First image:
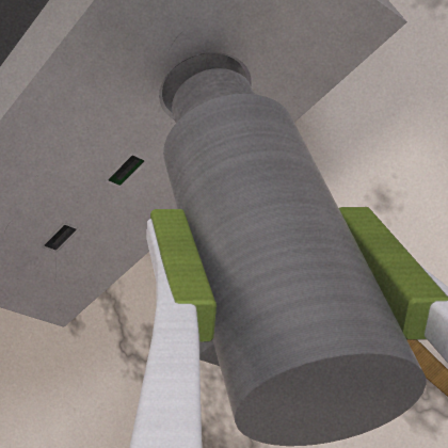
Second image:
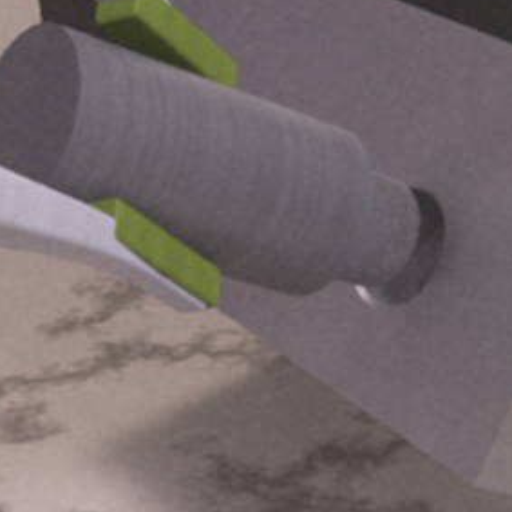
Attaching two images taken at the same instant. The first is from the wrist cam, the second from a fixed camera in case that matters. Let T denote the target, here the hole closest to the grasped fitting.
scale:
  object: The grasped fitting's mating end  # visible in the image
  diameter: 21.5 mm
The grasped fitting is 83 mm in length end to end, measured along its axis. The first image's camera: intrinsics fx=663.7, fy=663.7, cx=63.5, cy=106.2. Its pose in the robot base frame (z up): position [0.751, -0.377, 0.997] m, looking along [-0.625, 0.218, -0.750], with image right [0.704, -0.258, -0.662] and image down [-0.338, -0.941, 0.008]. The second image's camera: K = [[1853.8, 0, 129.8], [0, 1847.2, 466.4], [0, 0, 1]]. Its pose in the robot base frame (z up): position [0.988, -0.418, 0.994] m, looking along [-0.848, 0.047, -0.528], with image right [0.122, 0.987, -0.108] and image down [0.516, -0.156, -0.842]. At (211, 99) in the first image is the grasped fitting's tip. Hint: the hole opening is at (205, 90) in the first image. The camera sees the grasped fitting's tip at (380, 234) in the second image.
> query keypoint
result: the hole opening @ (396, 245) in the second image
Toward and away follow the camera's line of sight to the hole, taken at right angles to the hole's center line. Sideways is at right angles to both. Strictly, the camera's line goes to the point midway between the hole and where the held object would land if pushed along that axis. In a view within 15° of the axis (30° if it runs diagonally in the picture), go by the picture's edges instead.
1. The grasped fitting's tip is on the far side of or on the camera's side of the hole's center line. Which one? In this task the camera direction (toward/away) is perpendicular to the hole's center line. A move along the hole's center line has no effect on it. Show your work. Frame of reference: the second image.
The second image: tip at (380, 234), hole at (396, 245)
The first image: tip at (211, 99), hole at (205, 90)
Let g be the gap along the axis, d the offset away from the second image's camera, and s the offset downward in the second image
s ≈ -1.2 mm
In the second image it looks 3.6 mm out along the axis: 0.75 g + 0.67 d = 3.6
In the first image it looks 0.7 mm across the axis (right is positive): -0.77 d + 0.64 s = 0.7
Solving: g = 6.5 mm, d = -1.9 mm
Final answer: camera's side
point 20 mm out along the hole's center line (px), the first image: (223, 139)
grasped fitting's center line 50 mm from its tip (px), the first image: (269, 250)
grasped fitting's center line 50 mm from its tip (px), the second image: (177, 167)
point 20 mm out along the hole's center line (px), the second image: (321, 221)
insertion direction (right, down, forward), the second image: [0.80, 0.16, 0.58]
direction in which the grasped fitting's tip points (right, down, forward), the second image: [0.80, 0.16, 0.58]
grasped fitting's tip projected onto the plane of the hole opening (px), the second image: (404, 241)
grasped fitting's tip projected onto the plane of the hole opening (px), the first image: (205, 84)
